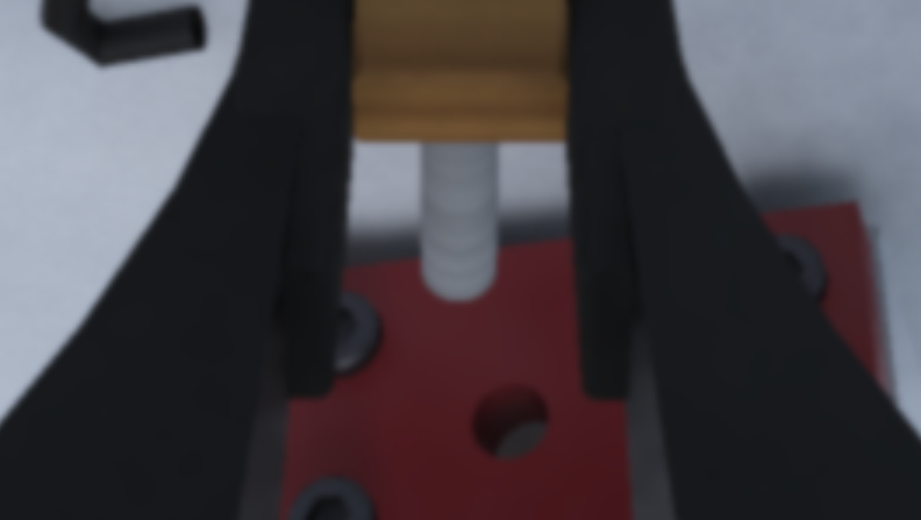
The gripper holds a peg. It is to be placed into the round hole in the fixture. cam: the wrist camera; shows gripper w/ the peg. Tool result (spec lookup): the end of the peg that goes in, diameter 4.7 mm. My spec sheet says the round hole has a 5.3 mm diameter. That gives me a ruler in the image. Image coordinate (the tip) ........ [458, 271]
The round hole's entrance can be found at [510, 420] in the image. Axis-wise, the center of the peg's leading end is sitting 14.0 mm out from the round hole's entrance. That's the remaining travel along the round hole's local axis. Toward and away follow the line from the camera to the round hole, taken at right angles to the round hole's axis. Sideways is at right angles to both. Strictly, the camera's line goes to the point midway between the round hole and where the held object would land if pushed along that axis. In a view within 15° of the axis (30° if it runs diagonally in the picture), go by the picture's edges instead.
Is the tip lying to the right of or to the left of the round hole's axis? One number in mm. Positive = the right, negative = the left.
1.9
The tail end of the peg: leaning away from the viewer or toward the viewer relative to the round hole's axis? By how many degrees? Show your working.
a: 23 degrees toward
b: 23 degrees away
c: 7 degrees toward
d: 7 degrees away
Tip at [458, 271]
20 mm back along its center line: [460, 100]
If it were straight, that would be at [366, 107]
The difference has a component of 34.9 px toward the viewer
At about 14.2 px/mm, that's 34.9 / 14.2 = 2.5 mm
Its tail end leans asin(2.5 / 20) = 7° that way, so its tip points away from the viewer
Final answer: c
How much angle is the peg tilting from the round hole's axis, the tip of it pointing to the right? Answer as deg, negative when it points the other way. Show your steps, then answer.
Tip at [458, 271]
20 mm back along its center line: [460, 100]
If it were straight, that would be at [366, 107]
The difference has a component of 83.8 px to the right
At about 17.44 px/mm, that's 83.8 / 17.44 = 4.8 mm
Its tail end leans asin(4.8 / 20) = 14° that way, so its tip points to the left
Final answer: -14
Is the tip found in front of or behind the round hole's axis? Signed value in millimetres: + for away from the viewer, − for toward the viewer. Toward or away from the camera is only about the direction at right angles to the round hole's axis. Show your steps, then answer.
Tip at [458, 271], round hole at [510, 420]
Gap along the axis ≈ 14.0 mm
Pushed straight in, it lands at [513, 368]
Its miss has a component of 42.4 px away from the viewer
Scale that way ≈ 13.44 px/mm
Offset = 42.4 / 13.44 = 3.2 mm
Final answer: 3.2
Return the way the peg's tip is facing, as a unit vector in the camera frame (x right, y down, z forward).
[-0.01, 0.67, 0.74]
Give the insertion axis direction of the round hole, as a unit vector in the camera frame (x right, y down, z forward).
[0.26, 0.65, 0.72]
